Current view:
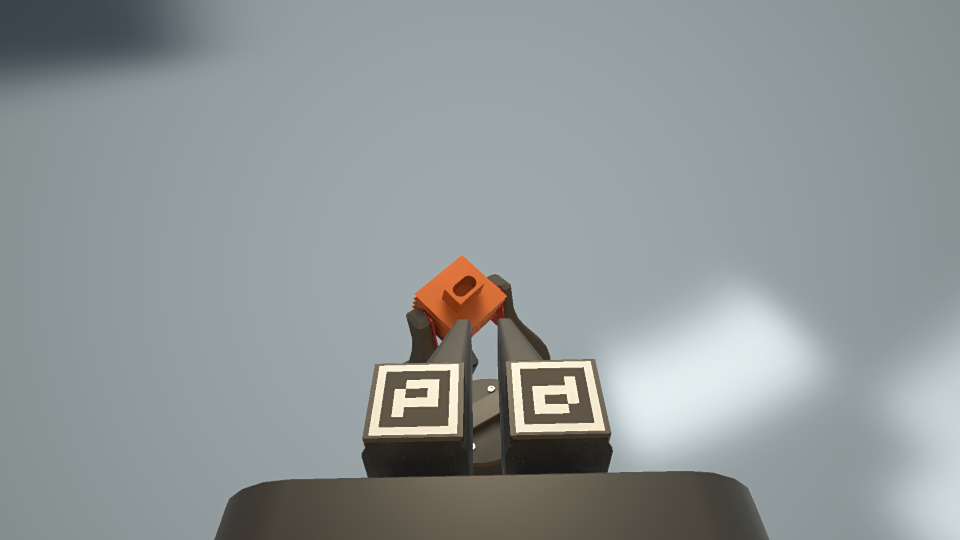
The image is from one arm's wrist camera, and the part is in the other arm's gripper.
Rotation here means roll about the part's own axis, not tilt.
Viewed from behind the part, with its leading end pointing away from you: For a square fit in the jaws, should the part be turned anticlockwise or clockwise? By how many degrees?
16° anticlockwise
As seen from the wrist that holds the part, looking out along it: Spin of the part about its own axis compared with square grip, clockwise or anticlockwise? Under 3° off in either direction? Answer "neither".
Clockwise
